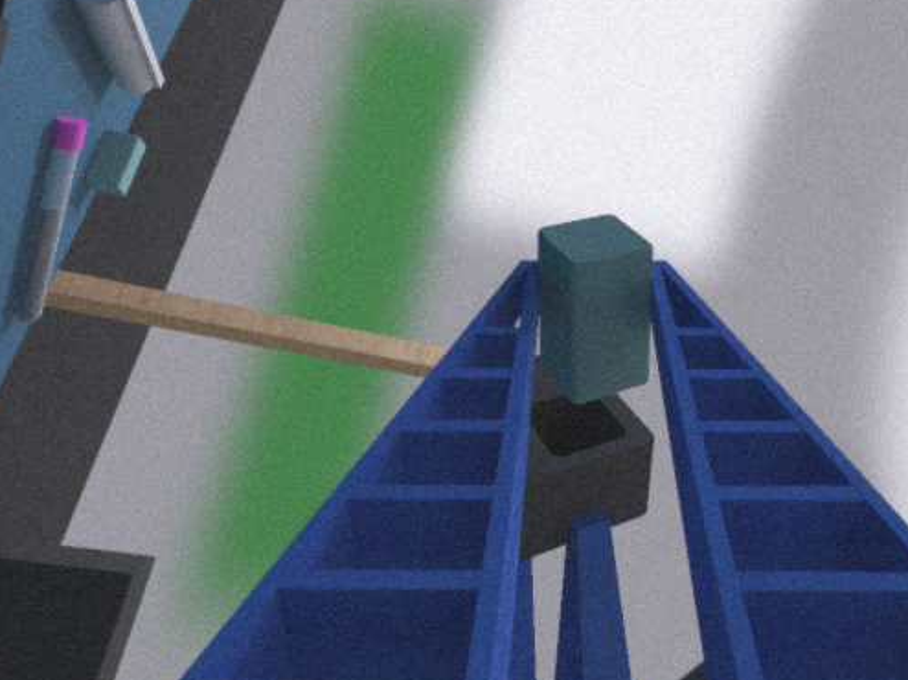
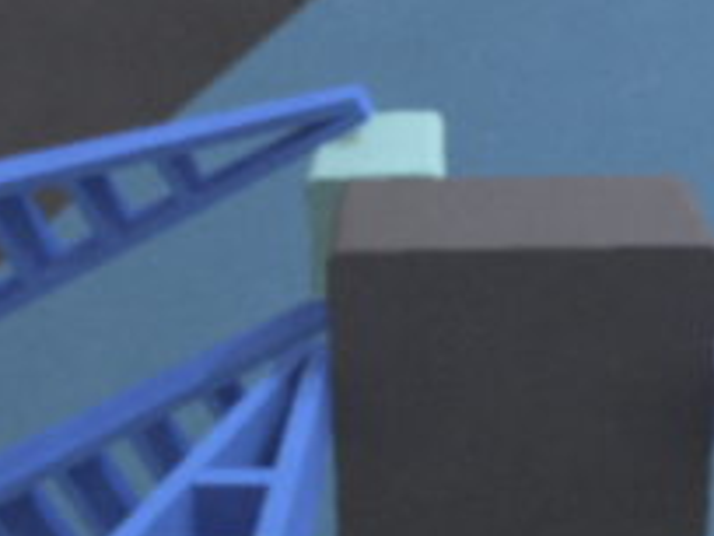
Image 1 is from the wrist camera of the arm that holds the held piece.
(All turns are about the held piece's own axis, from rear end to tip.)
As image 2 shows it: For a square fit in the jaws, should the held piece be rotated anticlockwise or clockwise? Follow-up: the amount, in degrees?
Anticlockwise, 26°
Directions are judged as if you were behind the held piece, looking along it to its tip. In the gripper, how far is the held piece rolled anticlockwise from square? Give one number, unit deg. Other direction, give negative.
26
